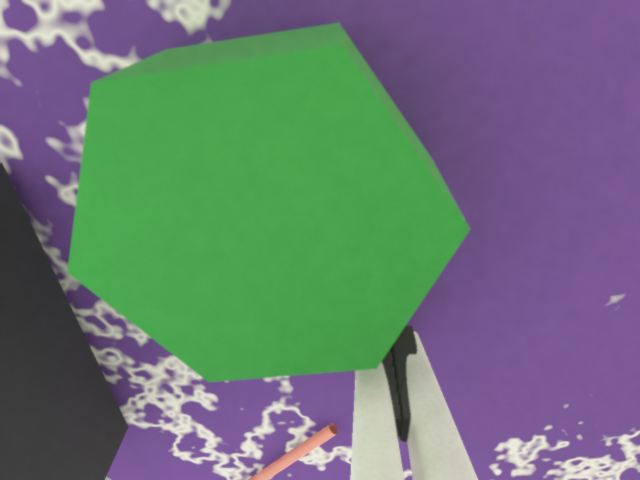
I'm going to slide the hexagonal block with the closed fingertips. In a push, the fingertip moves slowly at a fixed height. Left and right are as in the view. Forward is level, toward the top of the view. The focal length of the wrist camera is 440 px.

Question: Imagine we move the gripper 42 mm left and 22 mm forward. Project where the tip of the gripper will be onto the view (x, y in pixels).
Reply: [232, 270]

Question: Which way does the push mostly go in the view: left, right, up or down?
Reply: left

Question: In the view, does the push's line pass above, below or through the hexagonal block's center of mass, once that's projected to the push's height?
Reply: Below it

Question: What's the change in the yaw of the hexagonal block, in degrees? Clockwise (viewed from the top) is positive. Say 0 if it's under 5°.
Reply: 20
